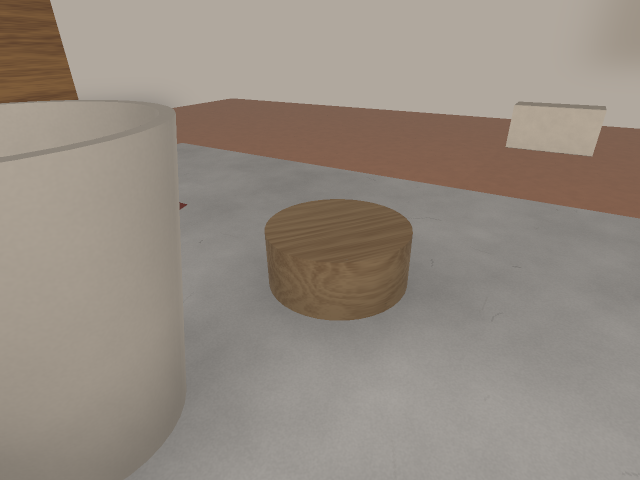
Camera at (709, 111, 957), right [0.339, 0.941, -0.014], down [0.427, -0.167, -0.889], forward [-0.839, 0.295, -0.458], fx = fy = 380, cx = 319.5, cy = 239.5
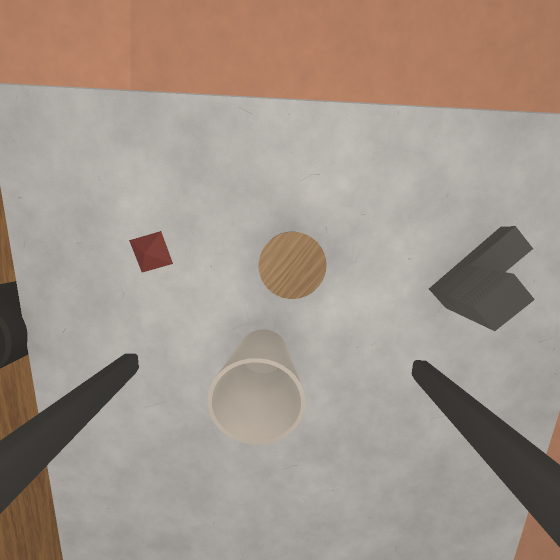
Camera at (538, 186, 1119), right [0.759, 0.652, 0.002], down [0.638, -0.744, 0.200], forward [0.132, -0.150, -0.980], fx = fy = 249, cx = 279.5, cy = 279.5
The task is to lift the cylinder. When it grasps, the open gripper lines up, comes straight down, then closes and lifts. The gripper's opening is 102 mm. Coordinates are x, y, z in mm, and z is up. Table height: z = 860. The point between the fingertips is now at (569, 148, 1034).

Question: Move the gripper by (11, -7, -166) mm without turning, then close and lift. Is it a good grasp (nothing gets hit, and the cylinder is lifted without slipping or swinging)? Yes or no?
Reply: No

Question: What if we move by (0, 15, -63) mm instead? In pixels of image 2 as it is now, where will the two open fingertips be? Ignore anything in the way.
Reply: (209, 290) and (376, 294)

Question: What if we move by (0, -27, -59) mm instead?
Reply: (167, 341) and (331, 345)

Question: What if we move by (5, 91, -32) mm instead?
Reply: (303, 188) and (531, 194)

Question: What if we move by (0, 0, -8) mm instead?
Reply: (149, 351) and (401, 357)
